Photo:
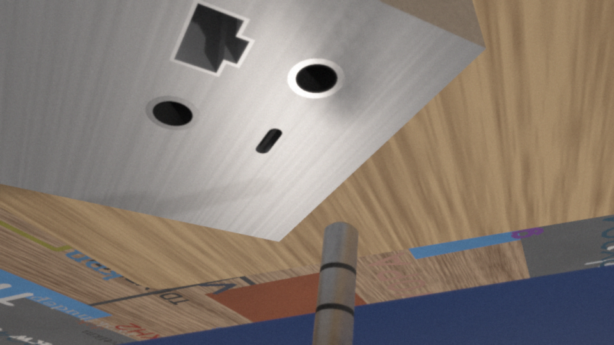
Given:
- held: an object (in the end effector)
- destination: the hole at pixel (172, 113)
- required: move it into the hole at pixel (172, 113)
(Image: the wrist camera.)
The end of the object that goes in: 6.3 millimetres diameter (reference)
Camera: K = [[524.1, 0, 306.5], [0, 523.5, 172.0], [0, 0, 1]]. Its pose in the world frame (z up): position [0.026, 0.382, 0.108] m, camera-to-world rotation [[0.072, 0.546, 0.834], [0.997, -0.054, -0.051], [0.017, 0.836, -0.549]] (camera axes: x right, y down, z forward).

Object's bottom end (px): (341, 228)
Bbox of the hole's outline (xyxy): [152, 100, 192, 125]
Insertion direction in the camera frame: [-0.02, -0.84, 0.55]
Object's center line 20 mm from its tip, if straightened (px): (348, 336)
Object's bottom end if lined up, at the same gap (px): (161, 185)

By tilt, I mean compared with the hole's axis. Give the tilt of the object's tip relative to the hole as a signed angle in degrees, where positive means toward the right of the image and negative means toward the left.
+7.7°

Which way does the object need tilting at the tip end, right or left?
Left

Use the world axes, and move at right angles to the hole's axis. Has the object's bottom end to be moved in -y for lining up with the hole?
Yes

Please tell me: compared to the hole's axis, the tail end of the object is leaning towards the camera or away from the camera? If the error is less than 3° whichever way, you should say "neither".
Towards

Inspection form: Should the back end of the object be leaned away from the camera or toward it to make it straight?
The back end should be leaned 5.0° away from the camera.

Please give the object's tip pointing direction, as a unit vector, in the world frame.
[0.11, 0.12, -0.99]

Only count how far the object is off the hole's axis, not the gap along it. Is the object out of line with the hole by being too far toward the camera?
No

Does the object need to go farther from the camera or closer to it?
Closer to the camera, by 13 mm.

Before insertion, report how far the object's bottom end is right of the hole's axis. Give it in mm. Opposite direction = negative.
31

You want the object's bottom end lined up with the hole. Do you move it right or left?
Left

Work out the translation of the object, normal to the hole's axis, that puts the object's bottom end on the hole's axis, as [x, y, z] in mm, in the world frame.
[-17.9, -28.5, 0.0]

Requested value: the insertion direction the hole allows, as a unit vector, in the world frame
[0.00, 0.00, -1.00]
